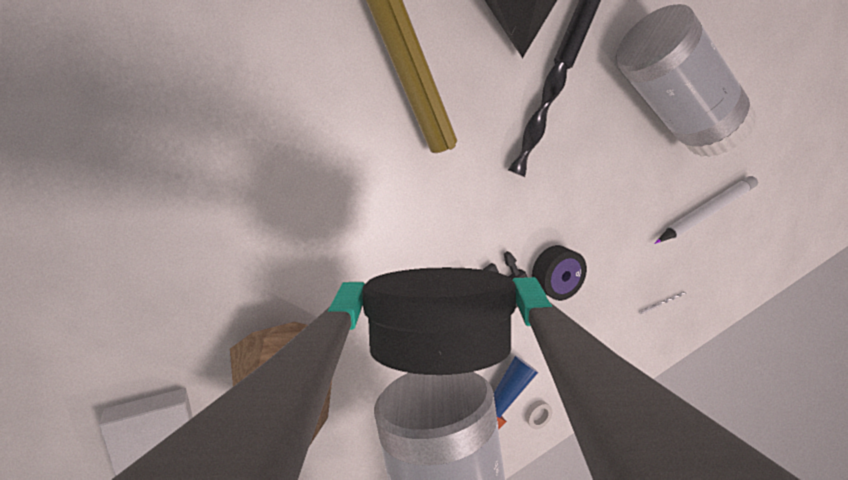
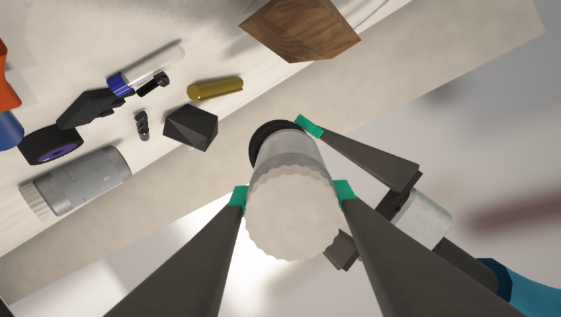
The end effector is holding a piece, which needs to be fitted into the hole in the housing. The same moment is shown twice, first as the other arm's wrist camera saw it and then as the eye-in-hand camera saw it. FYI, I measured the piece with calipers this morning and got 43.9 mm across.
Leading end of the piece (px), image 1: (432, 393)
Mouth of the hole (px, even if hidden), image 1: (440, 346)
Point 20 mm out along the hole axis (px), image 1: (441, 400)
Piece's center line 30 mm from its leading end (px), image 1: (444, 463)
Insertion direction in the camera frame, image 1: [-0.03, -0.99, -0.12]
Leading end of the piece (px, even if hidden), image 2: (289, 158)
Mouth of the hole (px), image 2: (284, 157)
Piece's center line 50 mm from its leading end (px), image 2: (290, 183)
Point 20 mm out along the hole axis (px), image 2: (289, 164)
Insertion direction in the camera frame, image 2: [-0.17, -0.25, 0.95]
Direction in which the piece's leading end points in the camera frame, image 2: [0.01, -0.29, 0.96]
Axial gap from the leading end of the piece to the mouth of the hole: 18.5 mm
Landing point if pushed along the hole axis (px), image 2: (284, 152)
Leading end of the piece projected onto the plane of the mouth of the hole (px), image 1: (430, 345)
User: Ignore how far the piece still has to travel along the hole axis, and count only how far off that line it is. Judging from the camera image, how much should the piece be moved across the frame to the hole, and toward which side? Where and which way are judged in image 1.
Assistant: 3.2 mm toward the right
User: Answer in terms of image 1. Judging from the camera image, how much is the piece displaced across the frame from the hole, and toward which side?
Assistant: 3.2 mm toward the left
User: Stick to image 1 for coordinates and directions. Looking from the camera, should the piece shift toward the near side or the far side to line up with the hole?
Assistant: Near side
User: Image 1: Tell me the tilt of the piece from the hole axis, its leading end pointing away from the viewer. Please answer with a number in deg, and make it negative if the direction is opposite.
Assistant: -7
